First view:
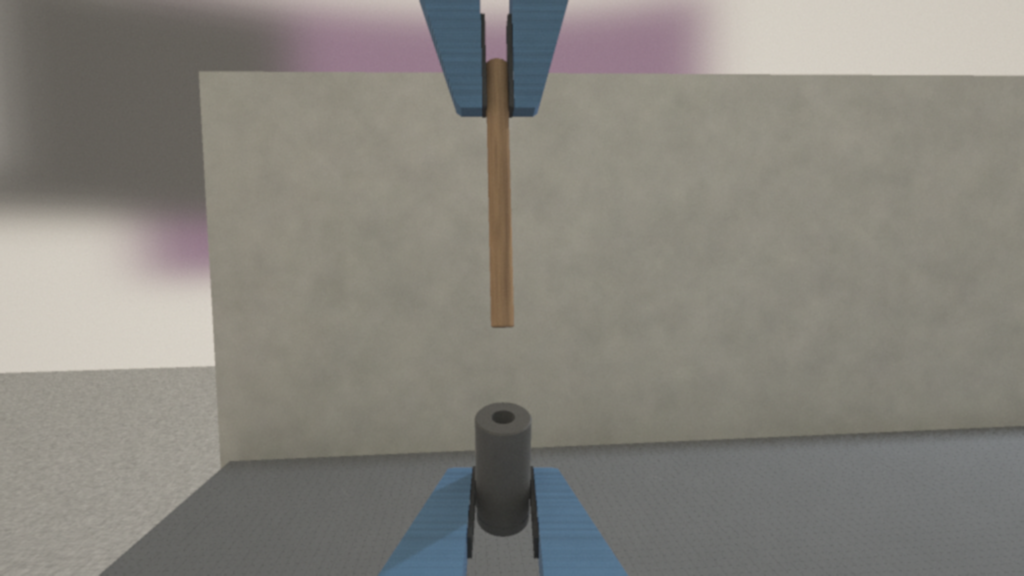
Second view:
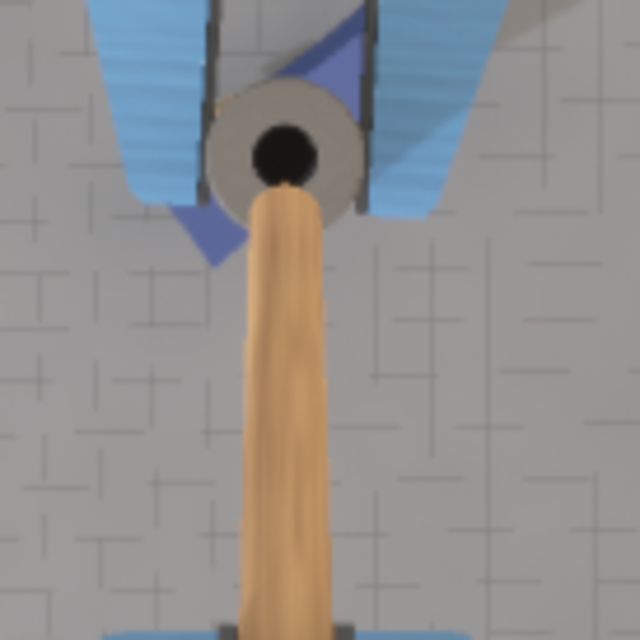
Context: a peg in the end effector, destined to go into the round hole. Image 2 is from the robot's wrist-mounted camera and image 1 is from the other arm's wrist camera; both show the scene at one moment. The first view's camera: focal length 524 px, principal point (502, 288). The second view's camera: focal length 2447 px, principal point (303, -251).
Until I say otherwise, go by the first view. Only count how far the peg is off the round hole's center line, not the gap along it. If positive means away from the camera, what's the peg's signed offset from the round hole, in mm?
+4 mm
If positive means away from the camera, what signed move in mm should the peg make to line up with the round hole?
-4 mm
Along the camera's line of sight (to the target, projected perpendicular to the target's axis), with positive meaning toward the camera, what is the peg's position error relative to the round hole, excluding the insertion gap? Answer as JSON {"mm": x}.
{"mm": -4}
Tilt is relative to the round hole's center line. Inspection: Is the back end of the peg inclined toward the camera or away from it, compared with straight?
The back end is inclined 27° away from the camera.
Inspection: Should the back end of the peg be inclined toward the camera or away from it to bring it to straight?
The back end should be inclined 27° toward the camera.
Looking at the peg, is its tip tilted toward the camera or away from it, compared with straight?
toward
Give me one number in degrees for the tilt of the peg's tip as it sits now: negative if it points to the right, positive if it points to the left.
-2°
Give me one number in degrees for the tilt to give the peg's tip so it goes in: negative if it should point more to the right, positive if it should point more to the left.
+2°
